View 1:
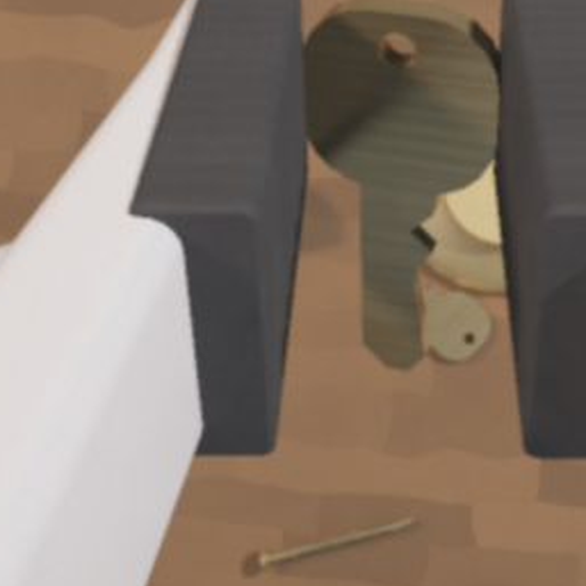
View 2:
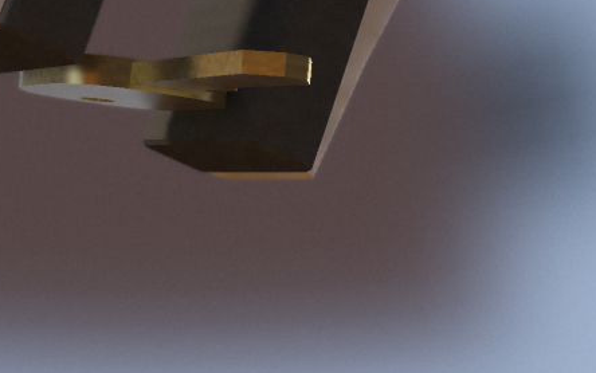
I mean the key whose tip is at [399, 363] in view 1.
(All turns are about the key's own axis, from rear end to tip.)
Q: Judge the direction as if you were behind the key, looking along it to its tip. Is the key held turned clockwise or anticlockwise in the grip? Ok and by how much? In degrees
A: 15° clockwise

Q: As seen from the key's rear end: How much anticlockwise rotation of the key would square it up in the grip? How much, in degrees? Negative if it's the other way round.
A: 15
